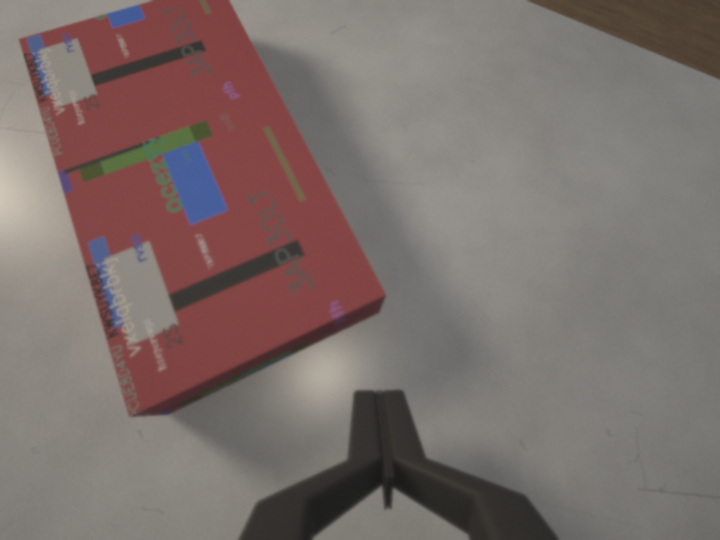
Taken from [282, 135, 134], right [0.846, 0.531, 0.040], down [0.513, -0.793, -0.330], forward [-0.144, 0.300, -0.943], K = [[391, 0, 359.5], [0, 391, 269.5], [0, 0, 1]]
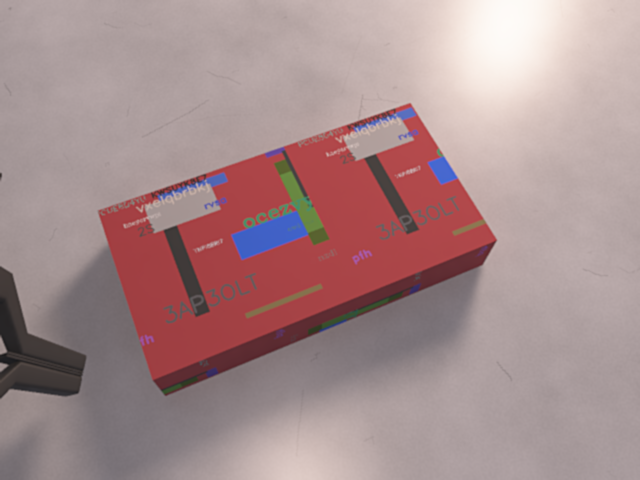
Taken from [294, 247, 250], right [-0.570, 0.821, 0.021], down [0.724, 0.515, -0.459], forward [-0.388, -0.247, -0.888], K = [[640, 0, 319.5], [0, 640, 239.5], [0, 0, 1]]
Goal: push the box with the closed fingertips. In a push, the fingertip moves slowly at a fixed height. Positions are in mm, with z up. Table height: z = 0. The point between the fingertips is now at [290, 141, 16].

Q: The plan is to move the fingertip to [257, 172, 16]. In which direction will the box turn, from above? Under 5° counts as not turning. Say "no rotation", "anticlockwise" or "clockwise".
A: anticlockwise
